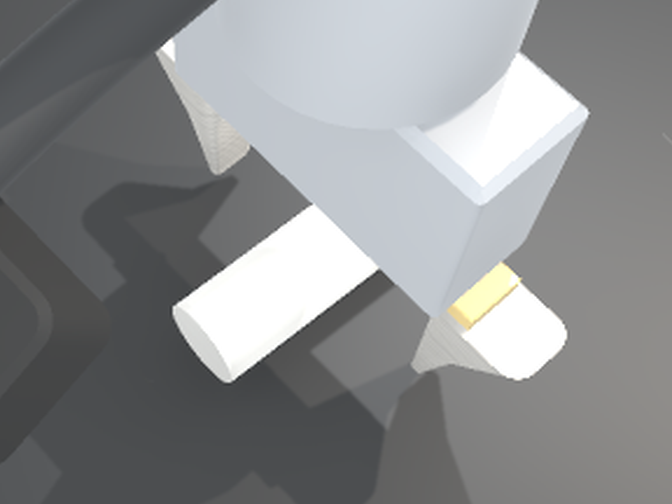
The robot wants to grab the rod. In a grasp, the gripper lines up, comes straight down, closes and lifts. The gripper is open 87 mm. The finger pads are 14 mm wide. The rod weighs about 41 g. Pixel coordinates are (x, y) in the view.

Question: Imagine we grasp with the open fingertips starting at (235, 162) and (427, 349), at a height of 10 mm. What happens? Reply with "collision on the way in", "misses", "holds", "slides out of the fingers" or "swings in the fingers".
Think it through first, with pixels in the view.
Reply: Way in: clear.
The fingers overlap it by 19 mm from their tips.
Width at the pads: 28 mm
Once gripped, the pads press on it head-on.
Weight: about 41 g
Center of mass: (295, 274), 14 mm horizontally from the middle of where it's gripped
The pads can hold that.
Answer: holds
